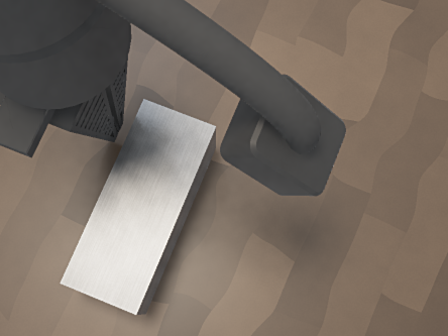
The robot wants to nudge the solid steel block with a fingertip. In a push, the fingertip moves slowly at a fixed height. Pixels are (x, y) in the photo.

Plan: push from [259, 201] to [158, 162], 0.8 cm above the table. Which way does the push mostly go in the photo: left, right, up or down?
left

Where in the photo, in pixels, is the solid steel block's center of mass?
[144, 209]

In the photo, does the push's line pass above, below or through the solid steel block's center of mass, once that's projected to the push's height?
Above it

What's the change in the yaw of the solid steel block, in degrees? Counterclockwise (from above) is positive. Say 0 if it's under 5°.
32
